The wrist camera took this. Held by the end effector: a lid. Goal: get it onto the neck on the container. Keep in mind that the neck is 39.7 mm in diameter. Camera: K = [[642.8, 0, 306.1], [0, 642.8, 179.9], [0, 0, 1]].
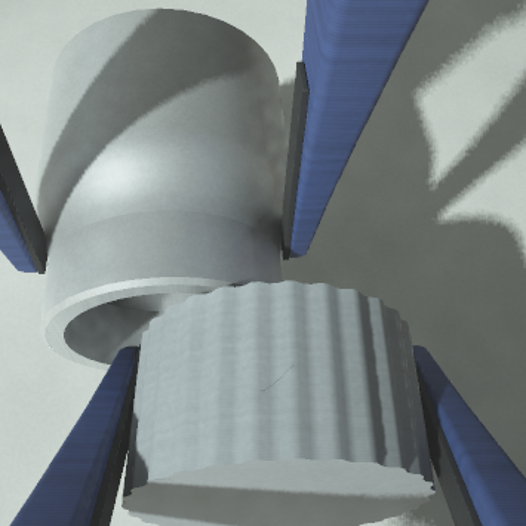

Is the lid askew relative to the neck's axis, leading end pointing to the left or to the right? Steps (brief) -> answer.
Leading end at (277, 348)
20 mm back along its center line: (279, 474)
If it were straight, that would be at (289, 476)
The difference has a component of 9.9 px to the left
At about 6.68 px/mm, that's 9.9 / 6.68 = 1.5 mm
Its tail end leans asin(1.5 / 20) = 4° that way, so its leading end points to the right
=> right
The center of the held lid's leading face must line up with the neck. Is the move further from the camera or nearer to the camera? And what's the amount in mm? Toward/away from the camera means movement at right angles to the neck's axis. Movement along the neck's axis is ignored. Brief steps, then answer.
Leading end at (277, 348), neck at (167, 335)
Gap along the axis ≈ 3.3 mm
Pushed straight on, it lands at (275, 329)
Its miss has a component of 2.3 px further from the camera
Scale that way ≈ 2.24 px/mm
Offset = 2.3 / 2.24 = 1.0 mm
=> 1.0 mm nearer
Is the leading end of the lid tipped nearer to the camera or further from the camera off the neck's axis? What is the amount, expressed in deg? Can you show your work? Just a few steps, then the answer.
If it were straight, the lid would be seen about 70° from end-on
It's seen about 66° from end-on
Its tail end leans 70 - 66 = 4° nearer to the camera, so its leading end points further from the camera
=> 4° further
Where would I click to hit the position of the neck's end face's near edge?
(156, 285)
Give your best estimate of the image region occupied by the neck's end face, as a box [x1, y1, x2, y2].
[45, 284, 281, 373]
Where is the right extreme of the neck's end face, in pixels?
(281, 326)
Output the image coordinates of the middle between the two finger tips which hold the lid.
(275, 357)
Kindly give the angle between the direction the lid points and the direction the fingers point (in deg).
32
